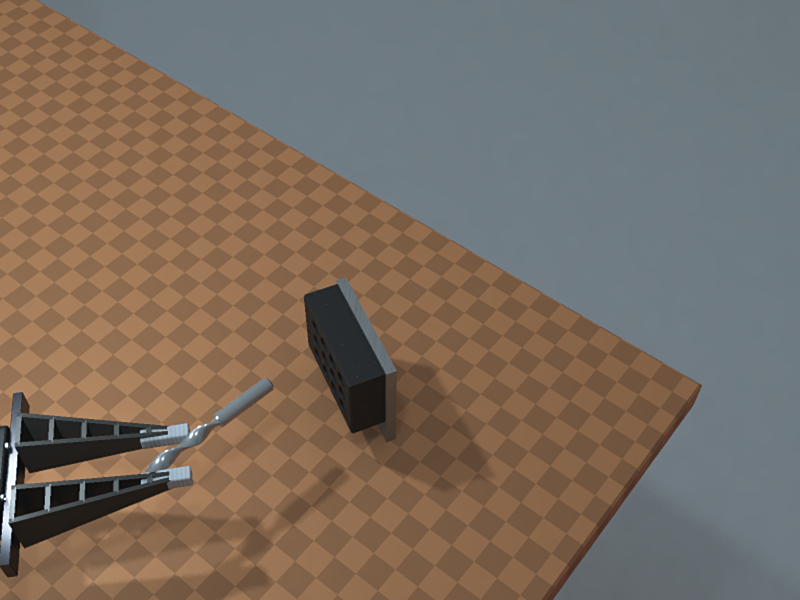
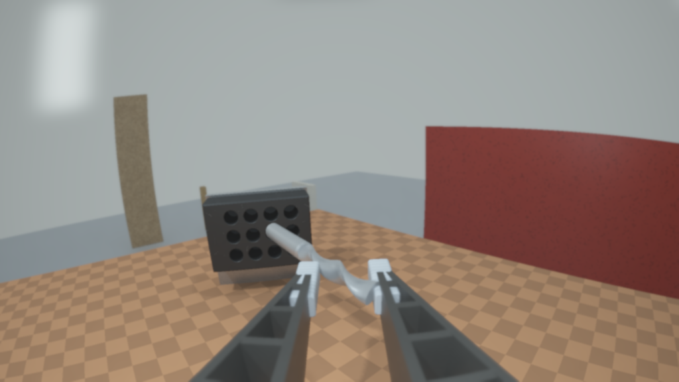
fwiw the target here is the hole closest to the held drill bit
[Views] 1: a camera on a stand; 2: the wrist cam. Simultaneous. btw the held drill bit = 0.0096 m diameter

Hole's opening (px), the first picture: (332, 362)
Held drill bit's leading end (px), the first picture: (269, 383)
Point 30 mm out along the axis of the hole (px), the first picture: (287, 378)
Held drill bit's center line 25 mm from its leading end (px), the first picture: (237, 406)
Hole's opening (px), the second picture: (270, 214)
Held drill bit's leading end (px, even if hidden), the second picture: (272, 230)
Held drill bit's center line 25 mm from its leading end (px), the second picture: (290, 242)
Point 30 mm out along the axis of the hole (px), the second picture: (272, 226)
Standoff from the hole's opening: 42 mm
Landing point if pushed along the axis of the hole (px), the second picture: (270, 212)
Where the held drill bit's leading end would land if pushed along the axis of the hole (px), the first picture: (332, 361)
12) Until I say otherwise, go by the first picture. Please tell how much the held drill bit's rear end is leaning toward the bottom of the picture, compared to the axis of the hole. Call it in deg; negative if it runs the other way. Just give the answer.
16
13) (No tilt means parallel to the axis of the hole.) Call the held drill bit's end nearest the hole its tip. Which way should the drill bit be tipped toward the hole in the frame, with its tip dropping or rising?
dropping
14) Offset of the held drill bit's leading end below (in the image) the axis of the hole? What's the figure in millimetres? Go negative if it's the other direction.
-1
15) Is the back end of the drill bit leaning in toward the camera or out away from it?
toward
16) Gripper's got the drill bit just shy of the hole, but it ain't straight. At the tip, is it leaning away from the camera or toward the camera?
Away
